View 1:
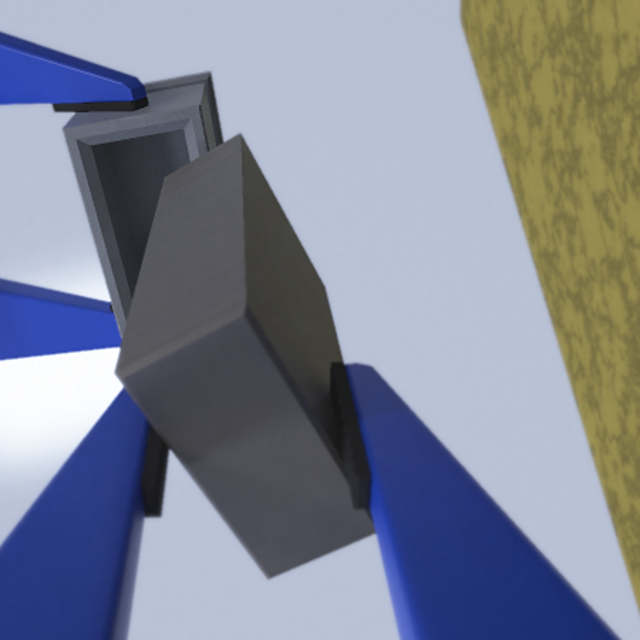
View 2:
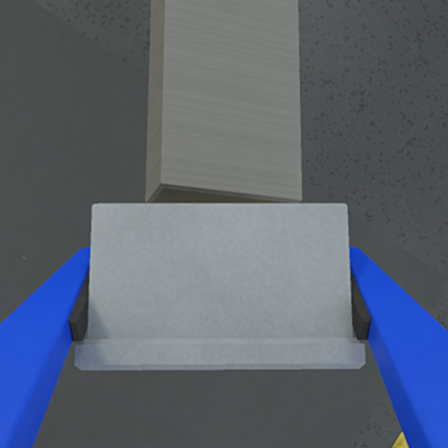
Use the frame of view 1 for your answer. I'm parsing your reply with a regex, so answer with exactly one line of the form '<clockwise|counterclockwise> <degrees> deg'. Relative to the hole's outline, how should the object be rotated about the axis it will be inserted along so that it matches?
clockwise 20 deg
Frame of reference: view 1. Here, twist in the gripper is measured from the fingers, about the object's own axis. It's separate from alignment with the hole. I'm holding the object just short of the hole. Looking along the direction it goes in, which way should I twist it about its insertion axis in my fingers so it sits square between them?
Clockwise
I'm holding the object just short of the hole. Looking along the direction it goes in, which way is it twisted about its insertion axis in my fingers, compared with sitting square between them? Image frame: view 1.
Counterclockwise
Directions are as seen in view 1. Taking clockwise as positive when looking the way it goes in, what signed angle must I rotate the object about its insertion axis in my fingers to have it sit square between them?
27°
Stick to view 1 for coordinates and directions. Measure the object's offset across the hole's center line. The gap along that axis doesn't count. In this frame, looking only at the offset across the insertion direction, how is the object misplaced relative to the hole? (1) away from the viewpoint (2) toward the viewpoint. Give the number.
2
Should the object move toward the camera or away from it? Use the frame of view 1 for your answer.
away
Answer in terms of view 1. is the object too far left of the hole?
no
